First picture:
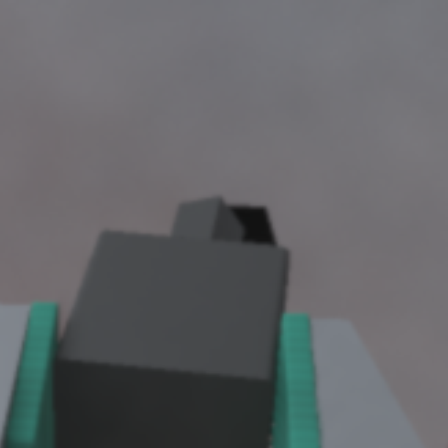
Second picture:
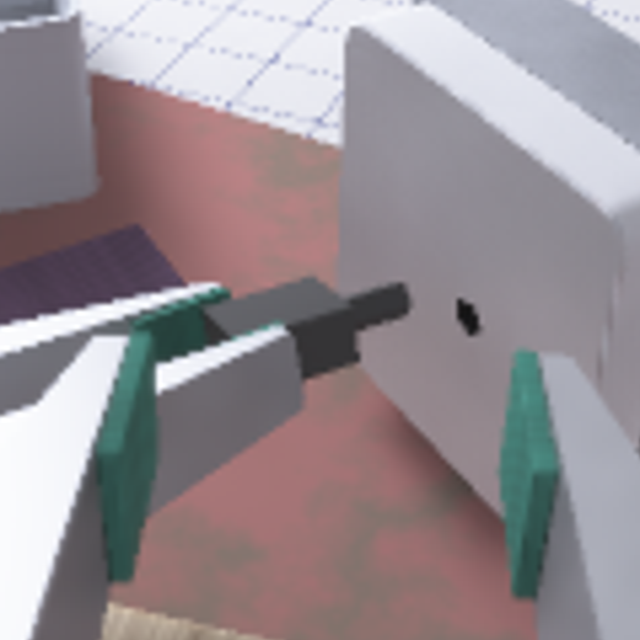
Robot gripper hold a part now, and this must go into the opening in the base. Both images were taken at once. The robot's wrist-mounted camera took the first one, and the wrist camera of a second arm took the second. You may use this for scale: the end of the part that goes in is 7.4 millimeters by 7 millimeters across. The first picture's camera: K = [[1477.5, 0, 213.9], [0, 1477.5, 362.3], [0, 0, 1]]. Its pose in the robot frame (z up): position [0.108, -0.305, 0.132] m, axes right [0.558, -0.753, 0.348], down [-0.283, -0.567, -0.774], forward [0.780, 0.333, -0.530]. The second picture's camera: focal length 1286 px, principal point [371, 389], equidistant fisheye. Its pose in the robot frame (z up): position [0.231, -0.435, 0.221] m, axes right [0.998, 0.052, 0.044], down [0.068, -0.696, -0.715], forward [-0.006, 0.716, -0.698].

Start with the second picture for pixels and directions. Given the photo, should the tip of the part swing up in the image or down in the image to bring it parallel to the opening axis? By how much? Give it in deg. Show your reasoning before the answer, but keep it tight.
Tip at [403, 297]
20 mm back along its center line: [310, 325]
If it were straight, that would be at [315, 331]
The difference has a component of 7.7 px up in the image
At about 5.27 px/mm, that's 7.7 / 5.27 = 1.5 mm
Its rear end leans asin(1.5 / 20) = 4° that way, so its tip points down in the image
So: Up, 4°

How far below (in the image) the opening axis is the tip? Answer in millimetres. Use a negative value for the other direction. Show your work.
Tip at [403, 297], opening at [468, 318]
Gap along the axis ≈ 11.8 mm
Pushed straight in, it lands at [452, 277]
Its miss has a component of 43.2 px up in the image
Scale that way ≈ 5.0 px/mm
Offset = 43.2 / 5.0 = 8.6 mm
So: -8.6

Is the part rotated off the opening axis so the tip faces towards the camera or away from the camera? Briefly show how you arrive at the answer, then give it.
If it were straight, the part would be seen about 62° from end-on
It's seen about 67° from end-on
Its rear end leans 67 - 62 = 5° away from the camera, so its tip points towards the camera
So: Towards

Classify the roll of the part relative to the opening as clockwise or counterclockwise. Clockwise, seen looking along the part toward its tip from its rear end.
Counterclockwise
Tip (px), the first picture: [207, 224]
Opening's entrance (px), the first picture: [241, 233]
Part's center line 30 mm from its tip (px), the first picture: [171, 377]
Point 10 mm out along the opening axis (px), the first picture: [242, 277]
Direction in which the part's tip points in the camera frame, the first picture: [0.10, -0.54, 0.84]
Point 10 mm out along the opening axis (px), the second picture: [427, 334]
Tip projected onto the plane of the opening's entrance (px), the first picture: [208, 173]
